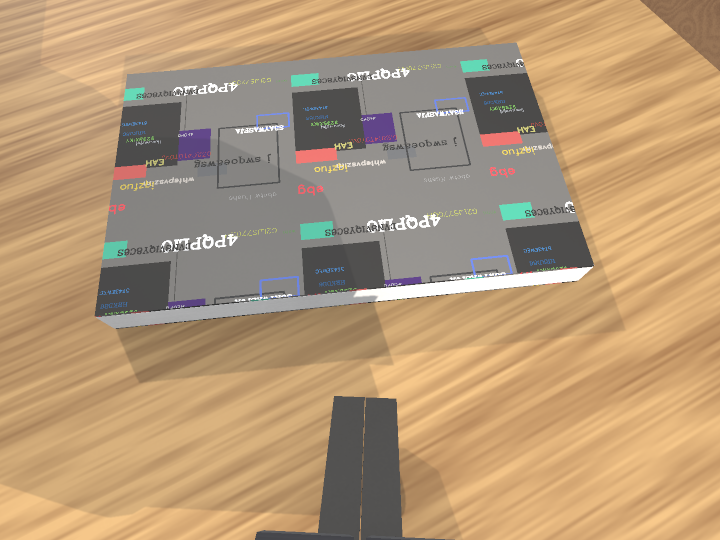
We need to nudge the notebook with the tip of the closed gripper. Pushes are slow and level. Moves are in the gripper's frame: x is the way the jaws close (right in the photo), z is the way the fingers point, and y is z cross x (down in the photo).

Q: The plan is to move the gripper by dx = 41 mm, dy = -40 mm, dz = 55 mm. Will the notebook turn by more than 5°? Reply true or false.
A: true
